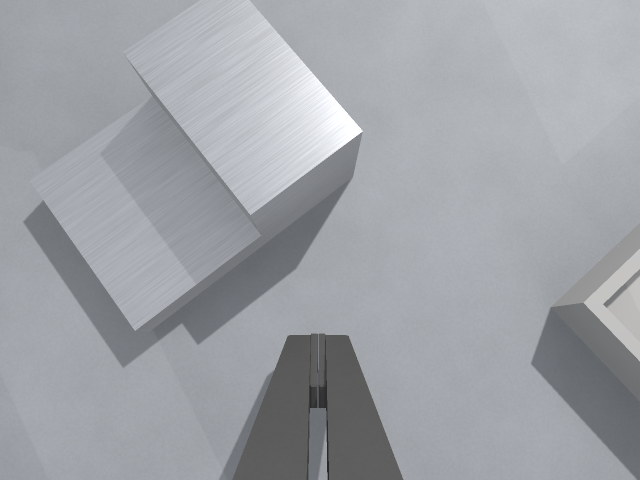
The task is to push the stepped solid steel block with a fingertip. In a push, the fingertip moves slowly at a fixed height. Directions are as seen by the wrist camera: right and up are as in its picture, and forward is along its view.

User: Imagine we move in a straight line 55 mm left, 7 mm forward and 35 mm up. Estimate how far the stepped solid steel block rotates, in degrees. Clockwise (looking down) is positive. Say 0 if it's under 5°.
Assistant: 32

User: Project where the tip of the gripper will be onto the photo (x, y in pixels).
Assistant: (143, 228)

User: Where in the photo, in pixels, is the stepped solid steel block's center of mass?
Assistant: (219, 149)

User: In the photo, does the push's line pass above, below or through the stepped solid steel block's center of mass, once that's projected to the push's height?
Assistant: Below it
